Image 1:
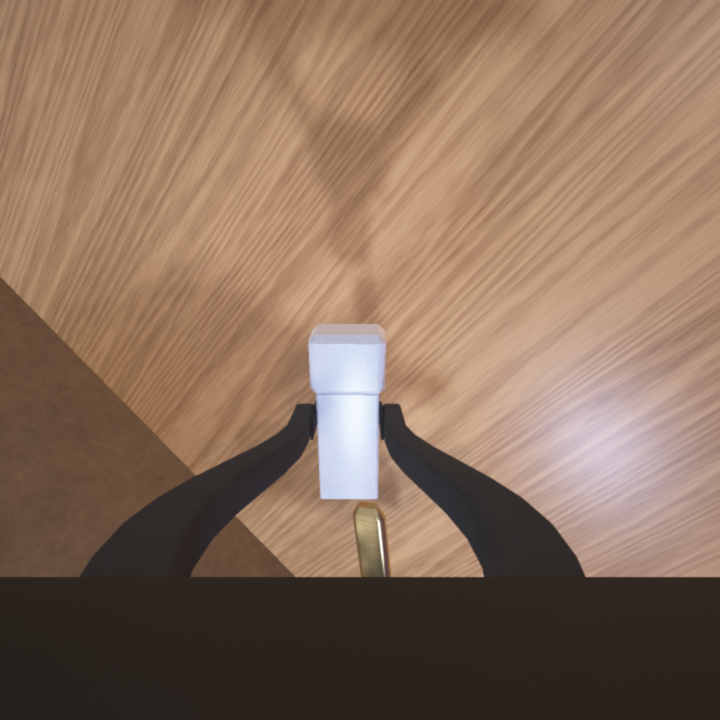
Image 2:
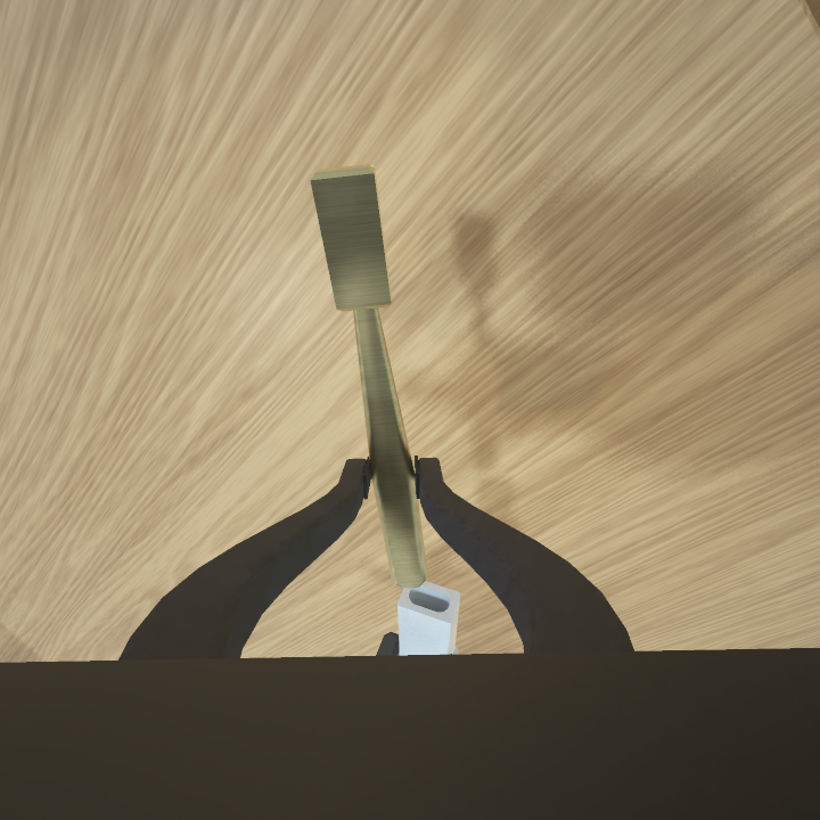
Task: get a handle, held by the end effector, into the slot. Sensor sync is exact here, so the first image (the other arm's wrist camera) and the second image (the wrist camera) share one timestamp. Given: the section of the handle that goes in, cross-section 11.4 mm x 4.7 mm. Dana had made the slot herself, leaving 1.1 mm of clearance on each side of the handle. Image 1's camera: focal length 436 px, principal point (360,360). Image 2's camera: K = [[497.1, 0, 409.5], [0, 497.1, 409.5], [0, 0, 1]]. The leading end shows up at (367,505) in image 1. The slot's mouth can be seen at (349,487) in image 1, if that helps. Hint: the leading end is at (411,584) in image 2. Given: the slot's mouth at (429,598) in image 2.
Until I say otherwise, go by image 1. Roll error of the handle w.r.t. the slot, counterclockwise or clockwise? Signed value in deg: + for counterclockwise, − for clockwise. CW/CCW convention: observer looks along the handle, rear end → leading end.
22
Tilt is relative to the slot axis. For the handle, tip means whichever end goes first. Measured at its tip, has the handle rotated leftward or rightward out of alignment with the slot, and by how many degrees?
Leftward, 6°
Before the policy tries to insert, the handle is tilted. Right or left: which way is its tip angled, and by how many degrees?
Left, 6 degrees
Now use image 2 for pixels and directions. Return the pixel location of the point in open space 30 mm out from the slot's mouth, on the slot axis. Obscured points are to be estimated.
(431,541)
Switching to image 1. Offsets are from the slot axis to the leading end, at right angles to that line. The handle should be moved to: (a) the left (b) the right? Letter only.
a
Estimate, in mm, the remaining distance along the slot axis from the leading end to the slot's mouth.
6 mm
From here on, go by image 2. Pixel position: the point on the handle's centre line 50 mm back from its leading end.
(392,469)
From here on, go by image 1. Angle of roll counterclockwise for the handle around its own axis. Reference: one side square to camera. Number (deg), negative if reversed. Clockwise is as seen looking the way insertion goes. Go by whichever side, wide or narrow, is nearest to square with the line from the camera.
26
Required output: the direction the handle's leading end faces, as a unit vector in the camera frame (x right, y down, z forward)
[-0.10, -0.93, -0.36]
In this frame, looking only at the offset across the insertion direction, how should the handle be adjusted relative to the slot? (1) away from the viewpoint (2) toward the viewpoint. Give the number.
1
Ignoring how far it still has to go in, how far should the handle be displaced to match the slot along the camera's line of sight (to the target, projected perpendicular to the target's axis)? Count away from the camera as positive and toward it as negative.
+1 mm
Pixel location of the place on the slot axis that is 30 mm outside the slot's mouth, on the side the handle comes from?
(350,558)
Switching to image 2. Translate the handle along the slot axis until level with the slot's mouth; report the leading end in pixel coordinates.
(411,595)
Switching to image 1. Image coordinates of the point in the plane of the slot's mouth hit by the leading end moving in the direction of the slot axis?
(367,489)
